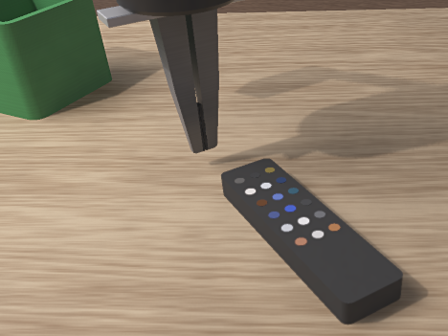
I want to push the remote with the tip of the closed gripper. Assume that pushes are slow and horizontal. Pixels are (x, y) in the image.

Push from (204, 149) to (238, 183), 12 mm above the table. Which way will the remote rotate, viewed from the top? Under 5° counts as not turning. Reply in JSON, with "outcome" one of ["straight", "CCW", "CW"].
{"outcome": "straight"}
